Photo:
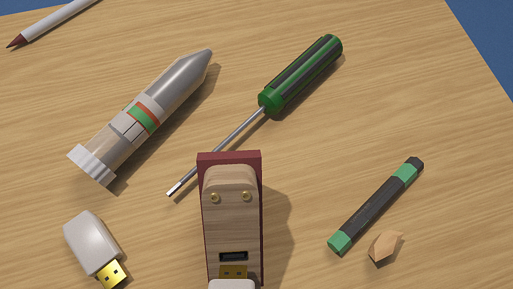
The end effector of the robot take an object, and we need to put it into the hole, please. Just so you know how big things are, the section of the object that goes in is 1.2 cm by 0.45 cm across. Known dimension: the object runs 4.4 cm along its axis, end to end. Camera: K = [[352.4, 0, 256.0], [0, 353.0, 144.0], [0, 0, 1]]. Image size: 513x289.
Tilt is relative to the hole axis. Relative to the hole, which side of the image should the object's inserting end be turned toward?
Left
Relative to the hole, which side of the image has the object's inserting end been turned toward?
Right
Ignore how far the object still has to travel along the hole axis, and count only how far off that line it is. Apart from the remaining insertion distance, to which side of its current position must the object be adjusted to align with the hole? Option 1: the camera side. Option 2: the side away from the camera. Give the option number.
1
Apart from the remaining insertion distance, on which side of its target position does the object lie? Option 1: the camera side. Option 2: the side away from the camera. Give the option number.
2
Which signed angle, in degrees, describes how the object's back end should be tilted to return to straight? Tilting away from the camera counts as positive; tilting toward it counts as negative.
+4.5°
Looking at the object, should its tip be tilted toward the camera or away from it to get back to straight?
toward
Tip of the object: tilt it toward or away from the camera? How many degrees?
Toward, 4.5°
